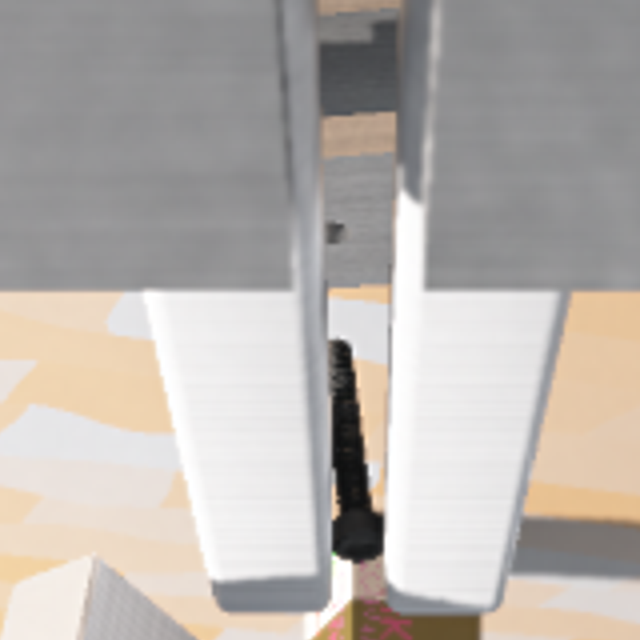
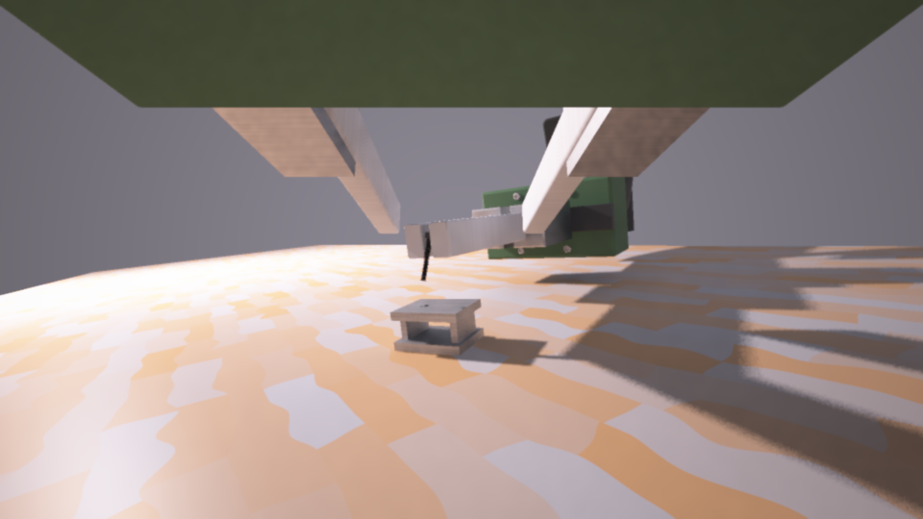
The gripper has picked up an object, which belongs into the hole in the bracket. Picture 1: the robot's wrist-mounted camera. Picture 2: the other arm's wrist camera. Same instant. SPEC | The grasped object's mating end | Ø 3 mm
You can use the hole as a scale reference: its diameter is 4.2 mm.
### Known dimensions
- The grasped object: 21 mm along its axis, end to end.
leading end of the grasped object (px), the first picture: [335, 348]
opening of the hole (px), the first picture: [329, 233]
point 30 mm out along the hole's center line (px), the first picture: [327, 556]
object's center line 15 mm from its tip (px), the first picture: [352, 488]
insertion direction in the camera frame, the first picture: [0.00, -0.98, 0.22]
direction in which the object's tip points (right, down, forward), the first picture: [-0.10, -0.87, 0.48]
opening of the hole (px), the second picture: [424, 305]
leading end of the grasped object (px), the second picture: [423, 281]
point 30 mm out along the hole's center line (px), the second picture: [416, 237]
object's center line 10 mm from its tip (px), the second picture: [426, 258]
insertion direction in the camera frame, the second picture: [0.10, 0.99, 0.11]
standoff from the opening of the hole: 11.1 mm
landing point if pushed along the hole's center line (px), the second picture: [426, 305]
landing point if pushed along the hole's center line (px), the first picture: [335, 232]
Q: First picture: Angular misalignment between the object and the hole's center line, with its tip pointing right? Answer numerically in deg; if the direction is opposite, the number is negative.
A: -5.8
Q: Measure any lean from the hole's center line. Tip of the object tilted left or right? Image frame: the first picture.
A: Left
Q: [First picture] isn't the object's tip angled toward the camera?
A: no
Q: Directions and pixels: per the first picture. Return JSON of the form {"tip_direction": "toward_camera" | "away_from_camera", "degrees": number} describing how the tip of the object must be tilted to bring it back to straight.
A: {"tip_direction": "toward_camera", "degrees": 16.1}
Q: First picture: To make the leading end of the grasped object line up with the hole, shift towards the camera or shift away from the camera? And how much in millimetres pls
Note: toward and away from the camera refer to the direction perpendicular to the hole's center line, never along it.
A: 0.3 mm away
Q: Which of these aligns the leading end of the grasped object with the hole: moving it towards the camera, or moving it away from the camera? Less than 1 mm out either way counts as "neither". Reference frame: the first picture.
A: neither
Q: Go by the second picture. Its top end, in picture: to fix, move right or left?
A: left
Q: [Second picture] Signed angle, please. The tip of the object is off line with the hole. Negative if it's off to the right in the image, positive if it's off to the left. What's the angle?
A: 15.2°
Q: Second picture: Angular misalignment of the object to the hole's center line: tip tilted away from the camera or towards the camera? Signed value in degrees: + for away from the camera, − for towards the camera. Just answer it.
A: -7.9
